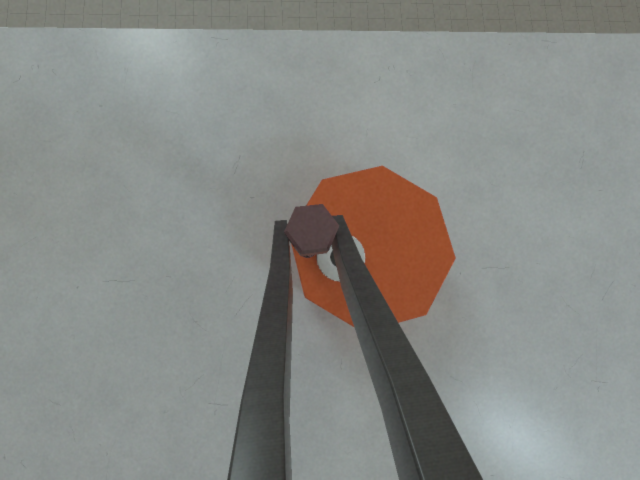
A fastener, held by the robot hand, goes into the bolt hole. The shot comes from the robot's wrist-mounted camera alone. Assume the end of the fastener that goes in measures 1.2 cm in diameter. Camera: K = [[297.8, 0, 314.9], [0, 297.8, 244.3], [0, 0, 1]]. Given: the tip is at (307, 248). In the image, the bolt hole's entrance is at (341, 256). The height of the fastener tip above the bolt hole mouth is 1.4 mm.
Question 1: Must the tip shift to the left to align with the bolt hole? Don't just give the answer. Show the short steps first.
Tip at (307, 248), bolt hole at (341, 256)
Gap along the axis ≈ 1.4 mm
Pushed straight in, it lands at (307, 248)
Its miss has a component of 33.6 px to the left
Scale that way ≈ 1.63 px/mm
Offset = 33.6 / 1.63 = 20.6 mm
=> No
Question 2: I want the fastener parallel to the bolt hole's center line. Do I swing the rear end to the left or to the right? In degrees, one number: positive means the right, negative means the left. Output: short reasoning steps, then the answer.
Tip at (307, 248)
50 mm back along its center line: (310, 235)
If it were straight, that would be at (310, 235)
The difference has a component of 0.2 px to the left
At about 2.27 px/mm, that's 0.2 / 2.27 = 0.1 mm
Its rear end leans asin(0.1 / 50) = 0° that way
=> 0
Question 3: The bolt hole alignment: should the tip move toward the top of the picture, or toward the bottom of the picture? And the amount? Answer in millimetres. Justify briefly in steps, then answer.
Tip at (307, 248), bolt hole at (341, 256)
Gap along the axis ≈ 1.4 mm
Pushed straight in, it lands at (307, 248)
Its miss has a component of 8.0 px toward the top of the picture
Scale that way ≈ 1.63 px/mm
Offset = 8.0 / 1.63 = 4.9 mm
=> 4.9 mm down
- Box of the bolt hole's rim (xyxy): [330, 246, 352, 267]
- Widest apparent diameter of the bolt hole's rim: 22 px
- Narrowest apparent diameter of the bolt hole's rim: 21 px
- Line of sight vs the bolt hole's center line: 9°
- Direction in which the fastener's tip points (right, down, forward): [-0.05, 0.13, 0.99]
